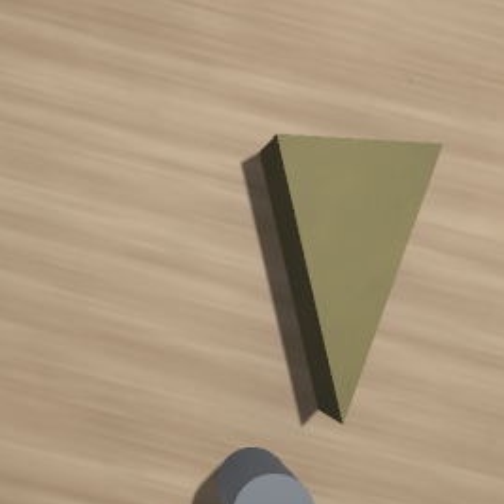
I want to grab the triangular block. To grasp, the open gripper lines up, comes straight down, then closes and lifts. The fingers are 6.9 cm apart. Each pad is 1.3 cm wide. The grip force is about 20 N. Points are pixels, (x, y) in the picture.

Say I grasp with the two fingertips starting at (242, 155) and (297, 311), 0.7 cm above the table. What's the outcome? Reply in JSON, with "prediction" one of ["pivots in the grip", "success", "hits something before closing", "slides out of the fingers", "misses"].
{"prediction": "hits something before closing"}
